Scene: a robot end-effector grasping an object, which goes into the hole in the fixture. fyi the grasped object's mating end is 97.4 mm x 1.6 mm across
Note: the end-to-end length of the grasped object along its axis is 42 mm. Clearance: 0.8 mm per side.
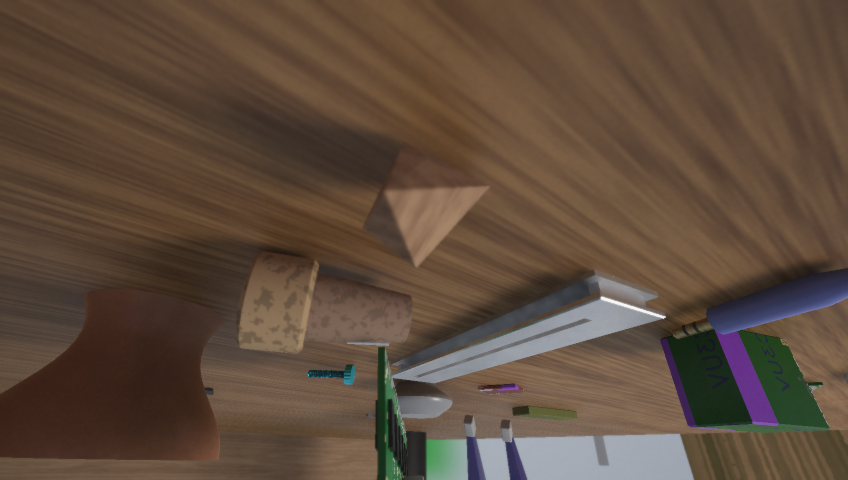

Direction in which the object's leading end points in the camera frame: [-0.08, -0.78, 0.62]
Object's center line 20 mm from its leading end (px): [398, 474]
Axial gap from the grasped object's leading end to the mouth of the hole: 17.4 mm

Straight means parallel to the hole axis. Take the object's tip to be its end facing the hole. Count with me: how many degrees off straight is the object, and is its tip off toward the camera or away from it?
7 degrees, away from the camera.
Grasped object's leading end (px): [396, 402]

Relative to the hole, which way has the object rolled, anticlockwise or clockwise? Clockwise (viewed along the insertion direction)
Anticlockwise

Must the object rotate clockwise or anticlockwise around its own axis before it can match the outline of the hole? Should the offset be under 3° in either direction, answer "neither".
Clockwise

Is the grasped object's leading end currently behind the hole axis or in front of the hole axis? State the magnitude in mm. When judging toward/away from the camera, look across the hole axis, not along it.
In front, 7.8 mm

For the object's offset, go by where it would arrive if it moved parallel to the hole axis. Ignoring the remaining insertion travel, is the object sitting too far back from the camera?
No.
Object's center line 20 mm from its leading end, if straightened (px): [392, 474]
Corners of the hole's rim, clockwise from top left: [413, 376], [581, 319], [589, 321], [419, 377]
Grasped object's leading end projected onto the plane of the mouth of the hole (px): [399, 349]

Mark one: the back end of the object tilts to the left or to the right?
right

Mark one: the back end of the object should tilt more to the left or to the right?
left
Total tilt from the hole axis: 9°
